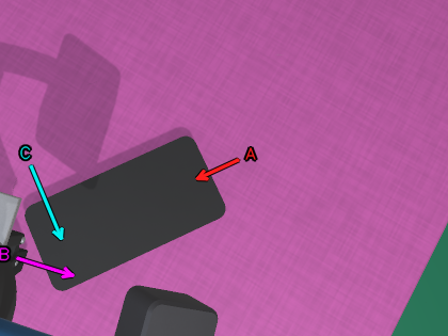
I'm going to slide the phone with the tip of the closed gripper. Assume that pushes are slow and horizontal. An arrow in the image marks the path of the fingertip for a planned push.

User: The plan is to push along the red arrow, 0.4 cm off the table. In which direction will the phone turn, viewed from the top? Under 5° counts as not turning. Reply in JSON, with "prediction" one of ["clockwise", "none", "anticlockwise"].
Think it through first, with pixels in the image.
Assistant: The push goes from (237, 160) to (197, 178).
In the image, it goes mostly left.
The center of mass is at (125, 211).
The push's line passes through the center of mass.
Pushing left, through the center of mass, slides it with almost no turn.
Answer: {"prediction": "none"}
